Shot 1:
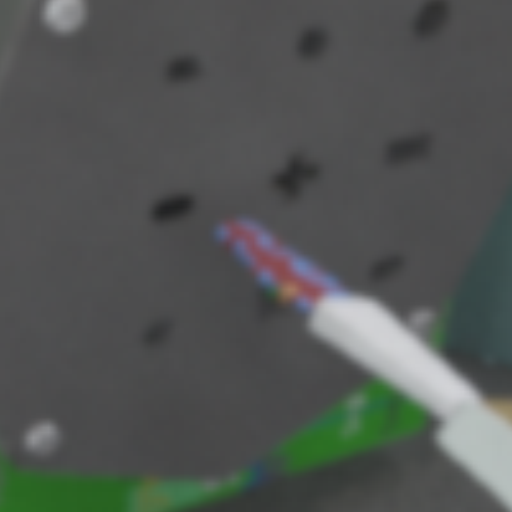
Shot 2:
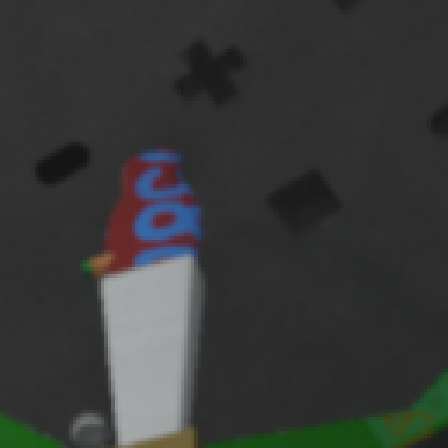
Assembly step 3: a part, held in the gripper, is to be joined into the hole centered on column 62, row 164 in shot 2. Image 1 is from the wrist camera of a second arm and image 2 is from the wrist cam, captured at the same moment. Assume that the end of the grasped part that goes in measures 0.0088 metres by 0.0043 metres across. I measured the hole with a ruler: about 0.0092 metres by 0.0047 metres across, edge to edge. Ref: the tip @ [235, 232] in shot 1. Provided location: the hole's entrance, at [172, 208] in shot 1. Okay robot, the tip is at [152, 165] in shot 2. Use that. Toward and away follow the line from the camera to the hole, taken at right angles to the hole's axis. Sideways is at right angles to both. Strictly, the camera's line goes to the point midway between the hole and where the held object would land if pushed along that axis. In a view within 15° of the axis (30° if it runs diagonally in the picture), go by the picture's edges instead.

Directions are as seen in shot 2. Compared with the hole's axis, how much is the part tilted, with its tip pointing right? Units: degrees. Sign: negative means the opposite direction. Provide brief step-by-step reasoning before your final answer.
Tip at [152, 165]
50 mm back along its center line: [153, 389]
If it were straight, that would be at [153, 389]
The difference has a component of 0.0 px right
At about 8.94 px/mm, that's 0.0 / 8.94 = 0.0 mm
Its back end leans asin(0.0 / 50) = 0° that way
Final answer: 0
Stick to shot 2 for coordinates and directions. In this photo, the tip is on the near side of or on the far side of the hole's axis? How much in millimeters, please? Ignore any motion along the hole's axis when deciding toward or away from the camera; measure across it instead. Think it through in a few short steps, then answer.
Shot 2: tip at [152, 165], hole at [62, 164]
Shot 1: tip at [235, 232], hole at [172, 208]
Let g be the gap along the axis, d the offset away from shot 2's camera, and s the offset to the right in shot 2
s ≈ 13.3 mm
In shot 2 it looks -1.4 mm out along the axis: 0.5 g + 0.87 d - 0.06 s = -1.4
In shot 1 it looks 11.5 mm out along the axis: 0.7 g + 0.06 d + 0.71 s = 11.5
Solving: g = 3.2 mm, d = -2.5 mm
Final answer: 2.5 mm to the near side
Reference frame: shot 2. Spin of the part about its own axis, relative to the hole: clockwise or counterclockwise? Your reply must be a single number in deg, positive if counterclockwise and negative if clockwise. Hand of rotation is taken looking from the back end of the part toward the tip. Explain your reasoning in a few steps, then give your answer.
Across its tip, its midline runs from [126, 172] to [179, 157]
Matched to the hole, that would run from [129, 179] to [176, 151]
So it's rolled about 16° clockwise
Final answer: -16
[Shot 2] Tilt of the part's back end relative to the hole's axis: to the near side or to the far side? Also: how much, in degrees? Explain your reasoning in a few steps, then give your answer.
If it were straight, the part would be seen about 30° from end-on
It's seen about 30° from end-on
Its back end leans 30 - 30 = 0°
Final answer: 0°
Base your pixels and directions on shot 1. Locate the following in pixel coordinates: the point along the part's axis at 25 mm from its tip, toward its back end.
[323, 300]
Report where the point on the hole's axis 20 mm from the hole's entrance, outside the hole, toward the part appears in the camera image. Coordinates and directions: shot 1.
[239, 261]
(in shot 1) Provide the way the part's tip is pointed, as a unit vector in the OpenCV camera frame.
[-0.44, -0.47, 0.76]
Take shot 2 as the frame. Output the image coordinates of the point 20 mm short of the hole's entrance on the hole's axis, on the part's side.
[53, 238]
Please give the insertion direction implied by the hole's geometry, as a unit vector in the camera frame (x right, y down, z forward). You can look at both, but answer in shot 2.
[0.00, -0.37, 0.93]
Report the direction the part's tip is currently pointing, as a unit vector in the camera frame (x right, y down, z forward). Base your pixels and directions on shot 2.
[0.00, -0.37, 0.93]
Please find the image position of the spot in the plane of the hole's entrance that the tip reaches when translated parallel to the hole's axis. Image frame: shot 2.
[152, 154]
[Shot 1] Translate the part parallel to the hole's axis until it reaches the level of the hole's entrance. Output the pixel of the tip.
[225, 224]
